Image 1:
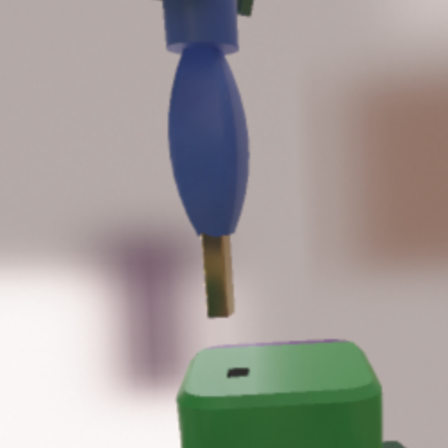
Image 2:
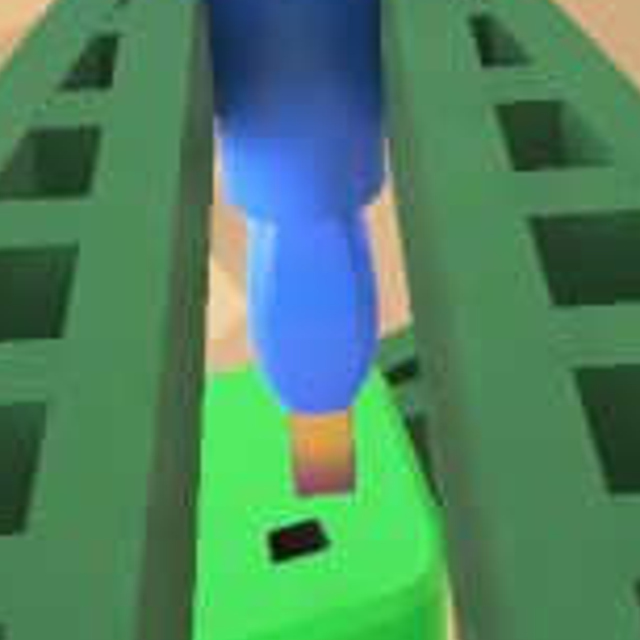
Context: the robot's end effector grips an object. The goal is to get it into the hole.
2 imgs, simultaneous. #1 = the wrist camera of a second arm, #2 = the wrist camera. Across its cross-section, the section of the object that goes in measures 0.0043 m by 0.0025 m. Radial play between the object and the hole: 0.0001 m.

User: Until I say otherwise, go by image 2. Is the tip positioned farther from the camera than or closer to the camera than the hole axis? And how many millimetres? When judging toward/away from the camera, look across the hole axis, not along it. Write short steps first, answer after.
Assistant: Image 2: tip at (324, 480), hole at (297, 540)
Image 1: tip at (221, 315), hole at (238, 372)
Let g be the gap along the axis, d the offset away from image 2's camera, and s the offset to the right in image 2
s ≈ 2.1 mm
In image 2 it looks 3.6 mm out along the axis: 0.57 g + 0.82 d - 0.01 s = 3.6
In image 1 it looks 6.8 mm out along the axis: 0.97 g - 0.07 d - 0.25 s = 6.8
Solving: g = 7.5 mm, d = -0.8 mm
Answer: Closer, 0.8 mm

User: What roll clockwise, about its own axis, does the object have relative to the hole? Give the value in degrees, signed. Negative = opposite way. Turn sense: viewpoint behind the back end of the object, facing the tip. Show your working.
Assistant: Across its tip, its midline runs from (294, 483) to (354, 477)
Matched to the hole, that would run from (295, 489) to (353, 472)
So it's rolled about 12° clockwise
Answer: +12

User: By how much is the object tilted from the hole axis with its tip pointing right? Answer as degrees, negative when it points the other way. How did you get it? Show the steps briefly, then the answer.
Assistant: Tip at (324, 480)
30 mm back along its center line: (303, 161)
If it were straight, that would be at (310, 161)
The difference has a component of 7.0 px left
At about 16.48 px/mm, that's 7.0 / 16.48 = 0.4 mm
Its back end leans asin(0.4 / 30) = 1° that way, so its tip points right
Answer: +1

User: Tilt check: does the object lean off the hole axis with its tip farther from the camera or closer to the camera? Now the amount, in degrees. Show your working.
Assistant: If it were straight, the object would be seen about 36° from end-on
It's seen about 36° from end-on
Its back end leans 36 - 36 = 0°
Answer: 0°

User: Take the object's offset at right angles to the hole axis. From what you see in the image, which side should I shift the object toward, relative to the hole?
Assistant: The left

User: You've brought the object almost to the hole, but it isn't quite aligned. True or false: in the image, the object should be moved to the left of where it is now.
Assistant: True

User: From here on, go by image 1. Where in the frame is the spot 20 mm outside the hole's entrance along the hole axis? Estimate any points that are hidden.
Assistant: (226, 204)

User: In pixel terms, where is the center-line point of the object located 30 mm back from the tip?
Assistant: (202, 34)

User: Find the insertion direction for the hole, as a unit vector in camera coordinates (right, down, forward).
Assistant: [0.04, 0.95, 0.29]

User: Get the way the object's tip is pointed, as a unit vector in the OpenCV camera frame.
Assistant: [0.04, 0.96, 0.28]

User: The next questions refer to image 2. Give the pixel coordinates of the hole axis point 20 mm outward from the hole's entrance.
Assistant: (286, 350)

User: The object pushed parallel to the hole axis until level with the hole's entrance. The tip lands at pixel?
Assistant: (327, 548)

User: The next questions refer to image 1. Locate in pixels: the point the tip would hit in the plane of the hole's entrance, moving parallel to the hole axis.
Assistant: (226, 377)
